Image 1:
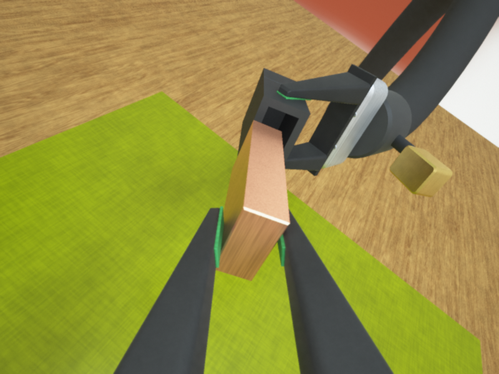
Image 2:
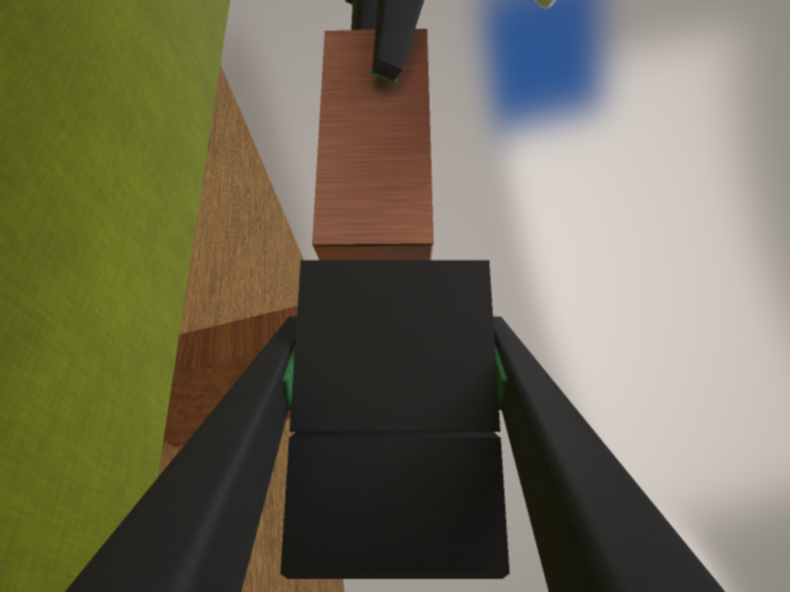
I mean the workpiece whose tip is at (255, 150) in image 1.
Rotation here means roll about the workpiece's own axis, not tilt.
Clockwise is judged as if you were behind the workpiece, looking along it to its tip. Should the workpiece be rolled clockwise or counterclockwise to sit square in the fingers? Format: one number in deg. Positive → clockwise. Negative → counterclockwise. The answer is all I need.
-23
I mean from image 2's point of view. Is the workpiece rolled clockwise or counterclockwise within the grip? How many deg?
Counterclockwise, 23 degrees
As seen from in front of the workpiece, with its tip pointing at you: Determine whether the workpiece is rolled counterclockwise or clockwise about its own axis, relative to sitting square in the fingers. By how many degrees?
Counterclockwise, 23 degrees
